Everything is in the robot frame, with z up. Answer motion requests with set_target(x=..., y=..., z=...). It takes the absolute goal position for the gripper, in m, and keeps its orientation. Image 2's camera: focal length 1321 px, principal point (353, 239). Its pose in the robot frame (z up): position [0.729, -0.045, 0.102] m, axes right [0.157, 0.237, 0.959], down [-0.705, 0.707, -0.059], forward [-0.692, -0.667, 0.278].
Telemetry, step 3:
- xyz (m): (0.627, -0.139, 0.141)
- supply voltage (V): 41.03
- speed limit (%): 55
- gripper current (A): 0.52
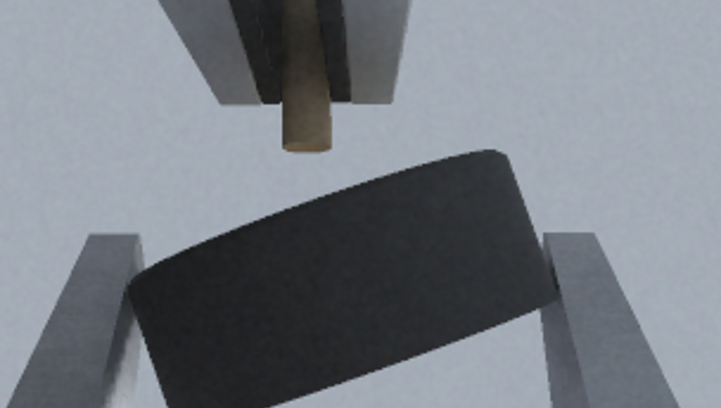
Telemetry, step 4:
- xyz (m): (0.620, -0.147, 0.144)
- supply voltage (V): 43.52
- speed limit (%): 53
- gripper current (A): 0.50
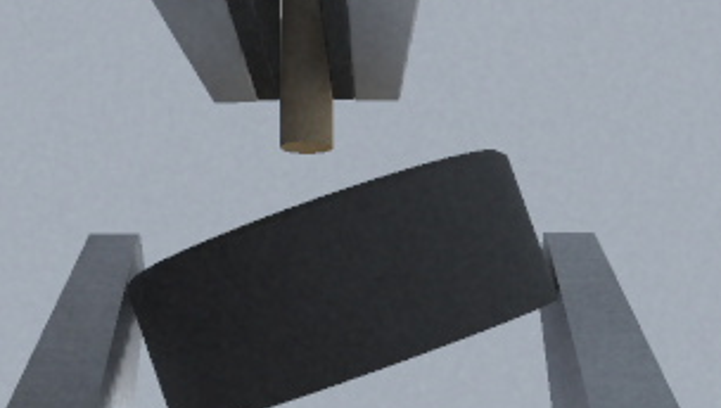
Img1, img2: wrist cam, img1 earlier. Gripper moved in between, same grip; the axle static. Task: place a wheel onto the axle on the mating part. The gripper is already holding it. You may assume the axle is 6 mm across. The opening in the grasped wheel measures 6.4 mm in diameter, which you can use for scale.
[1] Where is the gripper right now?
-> (0.620, -0.147, 0.144)

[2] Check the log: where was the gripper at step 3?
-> (0.627, -0.139, 0.141)

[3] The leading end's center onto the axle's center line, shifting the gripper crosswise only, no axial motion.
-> set_target(x=0.622, y=-0.146, z=0.142)
